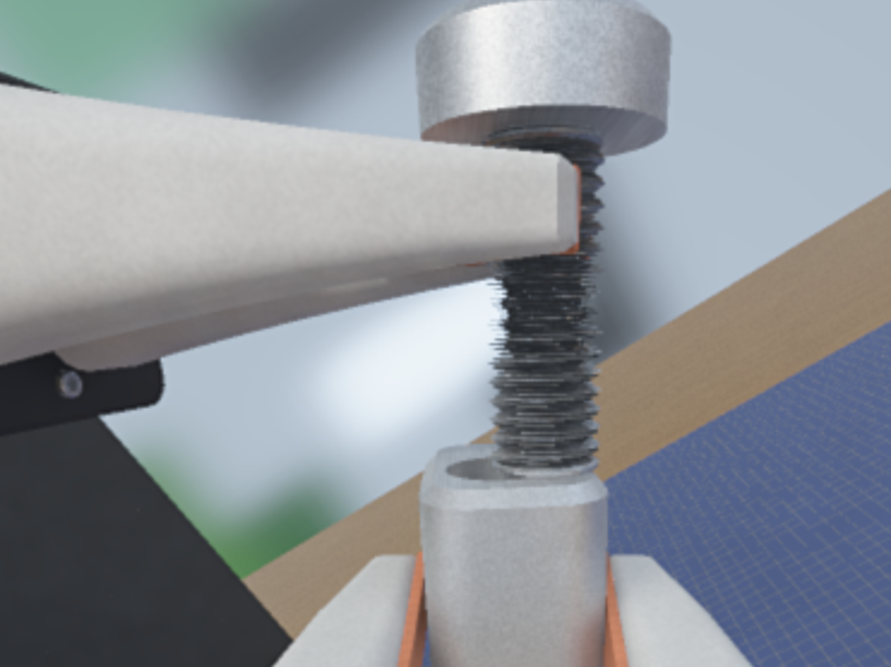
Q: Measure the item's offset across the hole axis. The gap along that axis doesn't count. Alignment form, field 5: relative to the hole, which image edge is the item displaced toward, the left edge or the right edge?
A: Right edge
